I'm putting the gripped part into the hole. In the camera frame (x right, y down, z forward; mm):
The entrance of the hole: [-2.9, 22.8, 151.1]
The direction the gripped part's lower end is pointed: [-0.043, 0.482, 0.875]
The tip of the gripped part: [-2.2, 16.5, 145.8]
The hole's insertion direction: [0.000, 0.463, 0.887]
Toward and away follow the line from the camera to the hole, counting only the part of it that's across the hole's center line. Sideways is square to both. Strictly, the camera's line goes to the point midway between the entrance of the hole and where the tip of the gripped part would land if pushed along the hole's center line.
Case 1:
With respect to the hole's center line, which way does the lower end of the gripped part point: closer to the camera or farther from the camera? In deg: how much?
1° closer

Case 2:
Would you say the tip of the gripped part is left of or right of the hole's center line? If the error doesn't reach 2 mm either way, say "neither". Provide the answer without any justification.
neither

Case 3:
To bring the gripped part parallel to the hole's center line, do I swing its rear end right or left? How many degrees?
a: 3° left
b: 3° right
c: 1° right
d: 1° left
a
